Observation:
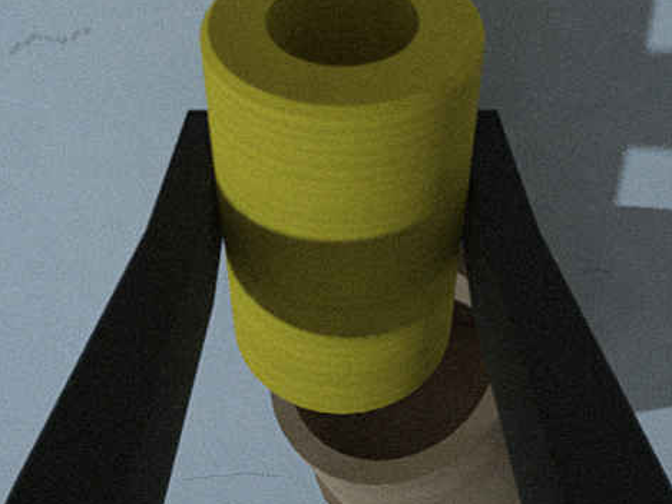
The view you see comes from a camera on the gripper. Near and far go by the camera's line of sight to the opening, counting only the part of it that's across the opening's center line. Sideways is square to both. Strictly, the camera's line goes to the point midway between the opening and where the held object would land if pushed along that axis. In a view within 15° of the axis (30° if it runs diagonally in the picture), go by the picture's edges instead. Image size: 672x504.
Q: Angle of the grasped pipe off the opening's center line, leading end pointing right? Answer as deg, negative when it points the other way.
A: -20

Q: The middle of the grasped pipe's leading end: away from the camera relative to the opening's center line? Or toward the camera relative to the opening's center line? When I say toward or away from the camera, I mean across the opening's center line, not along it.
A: Away
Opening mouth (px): (390, 349)
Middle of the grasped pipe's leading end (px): (342, 313)
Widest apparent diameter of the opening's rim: 221 px
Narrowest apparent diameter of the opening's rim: 190 px
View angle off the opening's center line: 34 degrees
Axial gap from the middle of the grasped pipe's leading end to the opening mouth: 7.5 mm
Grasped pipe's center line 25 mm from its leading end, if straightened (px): (281, 219)
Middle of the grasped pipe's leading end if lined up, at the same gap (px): (375, 325)
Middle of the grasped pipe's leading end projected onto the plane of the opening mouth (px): (358, 337)
